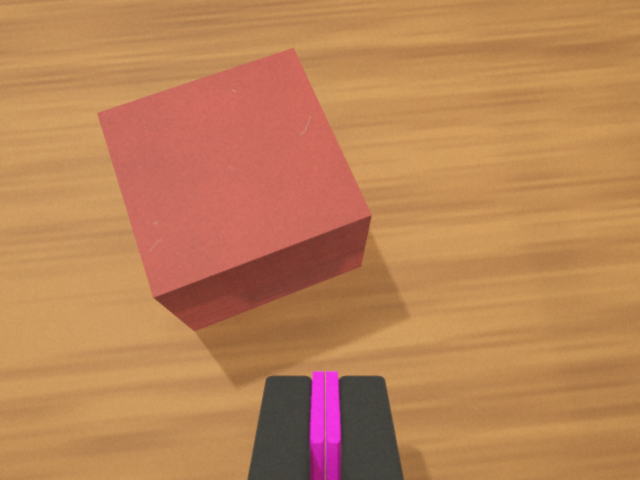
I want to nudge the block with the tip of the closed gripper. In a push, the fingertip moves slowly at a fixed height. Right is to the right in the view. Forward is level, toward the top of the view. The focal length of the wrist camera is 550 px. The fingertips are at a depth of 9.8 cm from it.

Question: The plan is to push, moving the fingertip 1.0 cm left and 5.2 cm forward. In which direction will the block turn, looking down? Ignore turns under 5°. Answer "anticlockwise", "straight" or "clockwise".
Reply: anticlockwise
